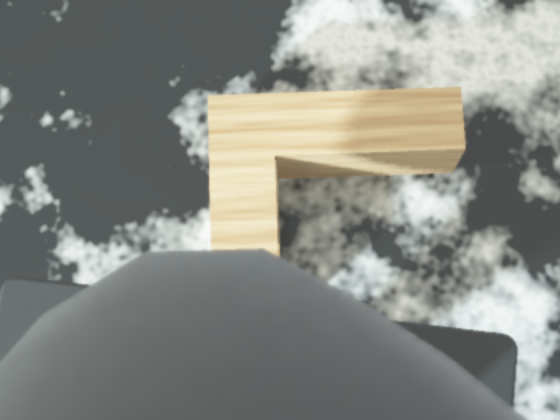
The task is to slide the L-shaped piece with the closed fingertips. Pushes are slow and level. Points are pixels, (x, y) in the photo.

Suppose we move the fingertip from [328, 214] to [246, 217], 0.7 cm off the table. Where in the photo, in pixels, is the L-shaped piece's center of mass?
[301, 176]

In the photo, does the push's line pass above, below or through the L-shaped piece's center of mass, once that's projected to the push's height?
Below it

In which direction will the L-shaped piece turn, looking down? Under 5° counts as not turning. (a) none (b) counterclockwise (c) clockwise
c
